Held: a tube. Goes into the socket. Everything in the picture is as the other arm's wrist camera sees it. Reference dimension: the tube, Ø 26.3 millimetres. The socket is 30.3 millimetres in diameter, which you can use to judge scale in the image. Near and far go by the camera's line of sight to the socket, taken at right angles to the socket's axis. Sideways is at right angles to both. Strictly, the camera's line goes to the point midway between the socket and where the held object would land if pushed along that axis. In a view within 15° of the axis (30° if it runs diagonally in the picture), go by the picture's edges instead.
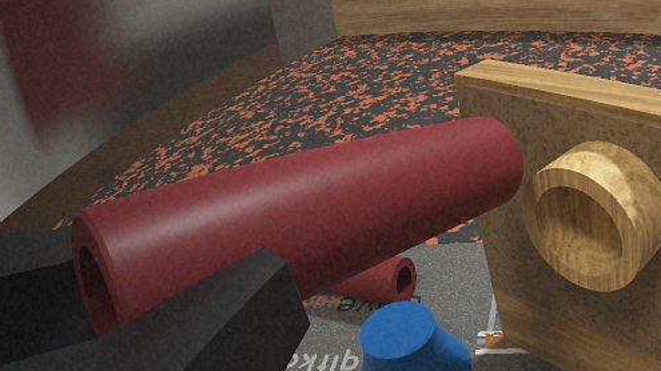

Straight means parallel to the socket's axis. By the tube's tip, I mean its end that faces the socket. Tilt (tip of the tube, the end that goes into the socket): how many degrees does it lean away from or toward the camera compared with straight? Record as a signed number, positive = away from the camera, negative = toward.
21°
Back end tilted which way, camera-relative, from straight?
Toward the camera.
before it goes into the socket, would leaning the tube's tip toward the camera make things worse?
no
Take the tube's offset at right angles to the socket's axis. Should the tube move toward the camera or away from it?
toward
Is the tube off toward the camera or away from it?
away
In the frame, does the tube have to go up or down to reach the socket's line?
It has to go down in the frame.
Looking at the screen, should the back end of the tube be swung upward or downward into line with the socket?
downward
